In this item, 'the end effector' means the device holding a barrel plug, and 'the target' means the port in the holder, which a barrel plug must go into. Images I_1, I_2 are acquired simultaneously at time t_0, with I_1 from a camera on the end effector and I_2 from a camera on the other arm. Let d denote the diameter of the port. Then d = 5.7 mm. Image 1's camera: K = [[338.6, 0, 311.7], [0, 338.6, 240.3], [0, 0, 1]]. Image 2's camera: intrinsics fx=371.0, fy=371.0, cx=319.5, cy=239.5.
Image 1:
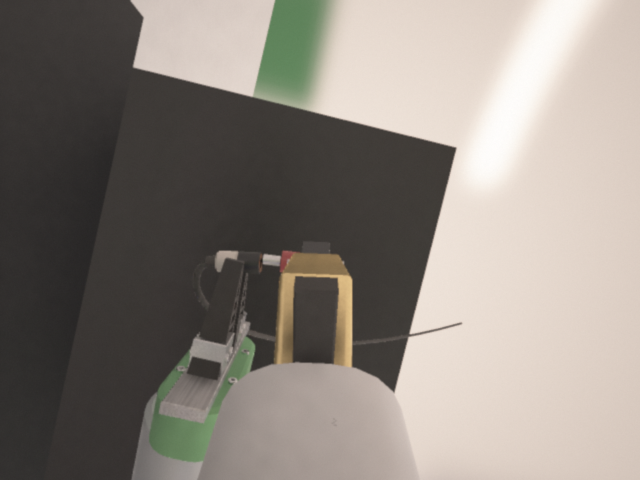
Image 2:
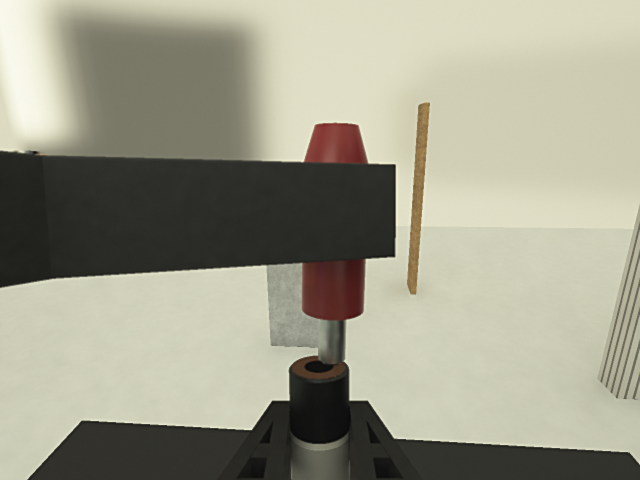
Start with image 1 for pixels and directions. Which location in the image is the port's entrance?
(260, 263)

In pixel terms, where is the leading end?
(262, 259)

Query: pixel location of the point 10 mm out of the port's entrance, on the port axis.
(278, 263)

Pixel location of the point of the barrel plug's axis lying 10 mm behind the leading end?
(279, 261)

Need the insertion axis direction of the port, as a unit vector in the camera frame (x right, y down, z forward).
[-1.00, -0.04, 0.01]

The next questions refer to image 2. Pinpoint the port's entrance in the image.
(318, 366)

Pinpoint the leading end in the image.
(331, 360)

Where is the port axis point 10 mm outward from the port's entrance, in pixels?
(318, 316)

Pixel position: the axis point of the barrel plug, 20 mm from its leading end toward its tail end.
(333, 263)

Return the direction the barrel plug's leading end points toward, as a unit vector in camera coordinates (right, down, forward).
[-0.01, 0.98, 0.18]

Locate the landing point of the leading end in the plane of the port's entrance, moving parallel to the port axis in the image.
(331, 362)

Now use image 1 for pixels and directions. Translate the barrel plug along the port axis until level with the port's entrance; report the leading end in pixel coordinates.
(261, 258)

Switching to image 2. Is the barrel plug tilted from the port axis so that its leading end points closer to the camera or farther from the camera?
farther

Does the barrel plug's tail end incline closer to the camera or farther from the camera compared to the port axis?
closer

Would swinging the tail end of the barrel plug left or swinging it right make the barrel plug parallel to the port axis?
left

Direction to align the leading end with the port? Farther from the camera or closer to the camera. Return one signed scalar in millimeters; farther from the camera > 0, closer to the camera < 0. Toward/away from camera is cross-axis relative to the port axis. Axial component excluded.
-2

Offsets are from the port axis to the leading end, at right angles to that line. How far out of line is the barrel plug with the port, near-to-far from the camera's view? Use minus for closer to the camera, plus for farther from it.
+2 mm
